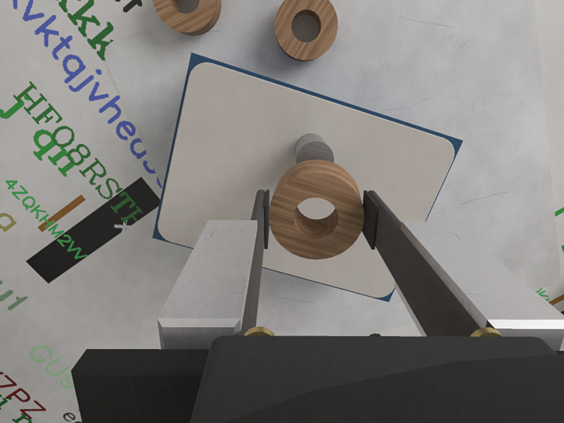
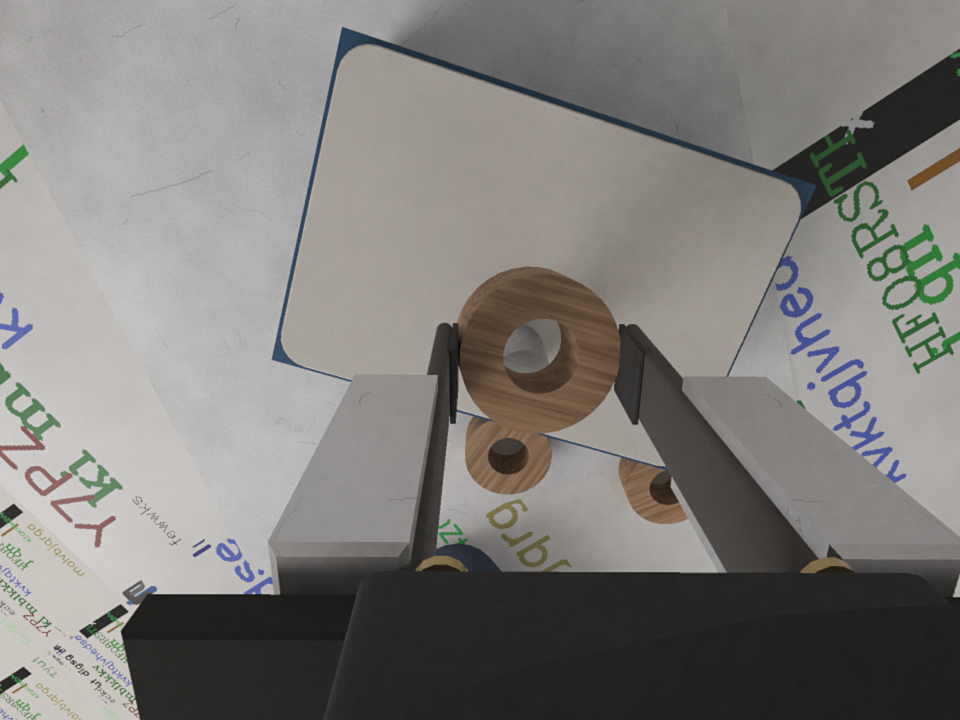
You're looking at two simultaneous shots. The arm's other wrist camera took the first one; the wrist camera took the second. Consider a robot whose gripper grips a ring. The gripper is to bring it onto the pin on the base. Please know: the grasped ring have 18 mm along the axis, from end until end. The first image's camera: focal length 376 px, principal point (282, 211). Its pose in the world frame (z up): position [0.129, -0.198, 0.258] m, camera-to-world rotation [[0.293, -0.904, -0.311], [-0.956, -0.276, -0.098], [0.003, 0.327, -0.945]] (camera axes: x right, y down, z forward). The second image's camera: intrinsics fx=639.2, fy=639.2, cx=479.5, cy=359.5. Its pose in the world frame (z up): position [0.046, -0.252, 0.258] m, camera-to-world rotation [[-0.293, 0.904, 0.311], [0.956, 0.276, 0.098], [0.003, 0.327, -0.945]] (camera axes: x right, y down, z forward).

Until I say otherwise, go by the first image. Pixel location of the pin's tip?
(315, 160)

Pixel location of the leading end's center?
(316, 201)

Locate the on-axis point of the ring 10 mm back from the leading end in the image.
(315, 210)

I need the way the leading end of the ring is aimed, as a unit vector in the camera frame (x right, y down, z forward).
[0.10, -0.40, 0.91]

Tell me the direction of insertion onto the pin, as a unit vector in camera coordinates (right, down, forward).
[0.00, -0.33, 0.95]

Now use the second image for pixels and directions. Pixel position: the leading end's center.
(527, 339)

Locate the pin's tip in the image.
(522, 379)

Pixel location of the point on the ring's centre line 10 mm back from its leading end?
(534, 349)

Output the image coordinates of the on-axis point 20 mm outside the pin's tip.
(527, 408)

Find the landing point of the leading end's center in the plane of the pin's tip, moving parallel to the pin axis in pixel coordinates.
(524, 326)

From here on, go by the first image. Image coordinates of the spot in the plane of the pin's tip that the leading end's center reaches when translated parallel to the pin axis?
(314, 193)

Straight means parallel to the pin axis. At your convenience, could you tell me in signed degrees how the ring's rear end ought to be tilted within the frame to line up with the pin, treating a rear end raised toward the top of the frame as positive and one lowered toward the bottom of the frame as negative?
+5°

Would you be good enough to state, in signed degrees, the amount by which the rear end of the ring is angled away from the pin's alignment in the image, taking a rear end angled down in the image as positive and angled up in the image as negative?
+5°

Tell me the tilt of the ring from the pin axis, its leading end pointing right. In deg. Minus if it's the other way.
6

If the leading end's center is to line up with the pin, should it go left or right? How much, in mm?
0.1 mm right

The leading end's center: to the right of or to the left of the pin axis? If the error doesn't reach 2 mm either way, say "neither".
neither

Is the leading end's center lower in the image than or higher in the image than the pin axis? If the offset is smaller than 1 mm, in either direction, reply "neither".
Lower
